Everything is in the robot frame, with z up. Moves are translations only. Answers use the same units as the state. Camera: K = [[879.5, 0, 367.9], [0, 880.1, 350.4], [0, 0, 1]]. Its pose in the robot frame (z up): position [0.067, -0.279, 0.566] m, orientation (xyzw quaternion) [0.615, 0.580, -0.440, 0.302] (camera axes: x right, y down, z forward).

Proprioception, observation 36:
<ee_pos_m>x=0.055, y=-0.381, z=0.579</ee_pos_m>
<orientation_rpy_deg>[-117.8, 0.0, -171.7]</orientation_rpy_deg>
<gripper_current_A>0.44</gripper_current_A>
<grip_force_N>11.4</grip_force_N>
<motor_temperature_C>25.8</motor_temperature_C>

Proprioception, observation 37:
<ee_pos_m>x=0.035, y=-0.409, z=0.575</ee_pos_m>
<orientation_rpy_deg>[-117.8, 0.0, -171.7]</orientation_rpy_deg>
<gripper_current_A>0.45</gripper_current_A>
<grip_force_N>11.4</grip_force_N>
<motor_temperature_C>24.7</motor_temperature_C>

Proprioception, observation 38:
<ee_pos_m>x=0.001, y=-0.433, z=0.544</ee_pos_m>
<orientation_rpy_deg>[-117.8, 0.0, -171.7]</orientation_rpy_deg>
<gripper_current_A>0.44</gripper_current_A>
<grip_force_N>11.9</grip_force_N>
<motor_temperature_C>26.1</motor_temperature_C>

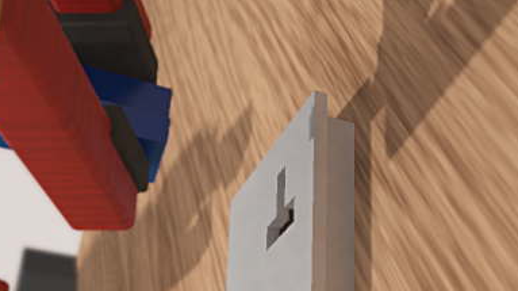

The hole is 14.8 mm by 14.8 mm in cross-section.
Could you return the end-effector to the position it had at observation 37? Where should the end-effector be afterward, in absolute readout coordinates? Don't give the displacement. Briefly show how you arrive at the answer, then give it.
Now at x=0.001, y=-0.433, z=0.544
Move by x=0.034, y=0.024, z=0.031
x: 0.001 + 0.034 = 0.035
y: -0.433 + 0.024 = -0.409
z: 0.544 + 0.031 = 0.575
=> x=0.035, y=-0.409, z=0.575

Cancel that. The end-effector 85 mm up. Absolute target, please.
x=0.001, y=-0.433, z=0.629

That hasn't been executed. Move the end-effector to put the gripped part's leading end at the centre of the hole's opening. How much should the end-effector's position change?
x=0.006, y=-0.008, z=-0.026
